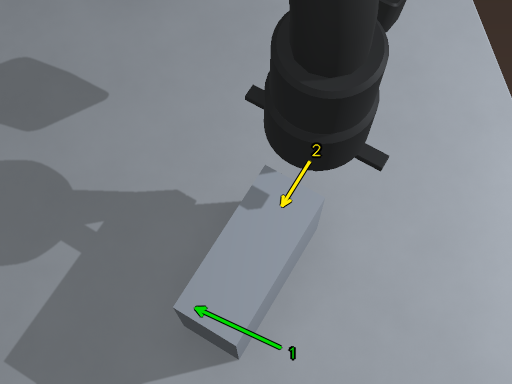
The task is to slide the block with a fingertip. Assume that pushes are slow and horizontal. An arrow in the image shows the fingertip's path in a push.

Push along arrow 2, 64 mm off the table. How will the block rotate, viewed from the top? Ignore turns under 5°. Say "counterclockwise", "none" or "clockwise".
none
